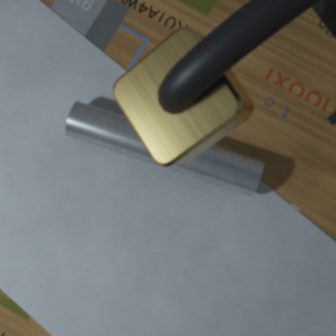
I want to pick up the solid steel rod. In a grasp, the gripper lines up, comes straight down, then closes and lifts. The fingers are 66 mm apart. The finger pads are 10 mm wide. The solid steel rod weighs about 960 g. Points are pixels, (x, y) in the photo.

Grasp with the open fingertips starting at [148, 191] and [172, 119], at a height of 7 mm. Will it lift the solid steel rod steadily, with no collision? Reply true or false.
true
